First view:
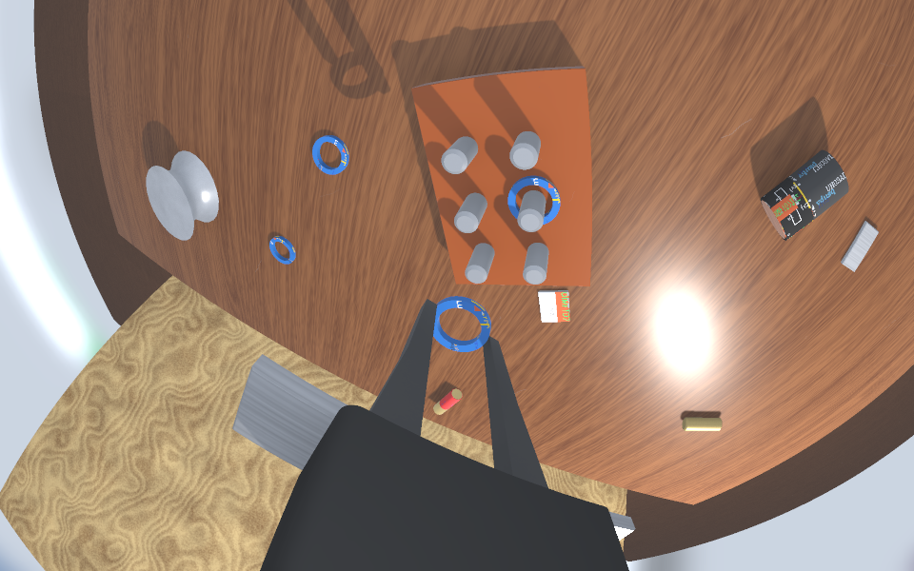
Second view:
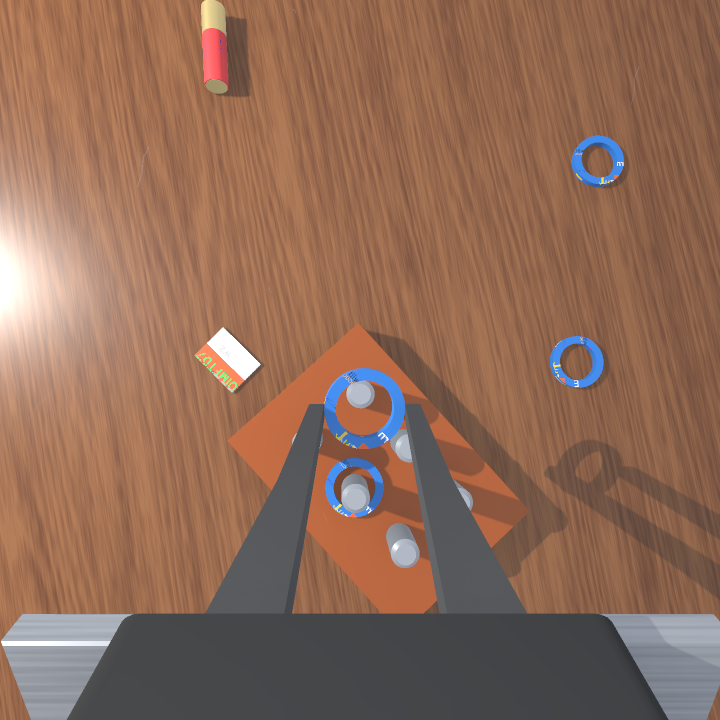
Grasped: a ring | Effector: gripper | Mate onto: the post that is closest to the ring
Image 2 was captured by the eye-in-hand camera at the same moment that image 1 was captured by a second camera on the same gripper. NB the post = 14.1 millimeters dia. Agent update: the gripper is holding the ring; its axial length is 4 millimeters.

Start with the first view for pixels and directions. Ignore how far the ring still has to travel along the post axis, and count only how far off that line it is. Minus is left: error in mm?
2 mm
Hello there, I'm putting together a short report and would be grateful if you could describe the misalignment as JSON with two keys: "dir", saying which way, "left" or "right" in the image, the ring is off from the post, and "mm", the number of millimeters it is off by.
{"dir": "right", "mm": 2}
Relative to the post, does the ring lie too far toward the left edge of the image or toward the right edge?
It lies too far toward the right edge.
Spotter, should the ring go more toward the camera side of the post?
No
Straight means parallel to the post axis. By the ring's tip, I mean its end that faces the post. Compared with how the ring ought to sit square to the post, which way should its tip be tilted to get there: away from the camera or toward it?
Toward it
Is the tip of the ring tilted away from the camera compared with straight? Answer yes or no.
yes
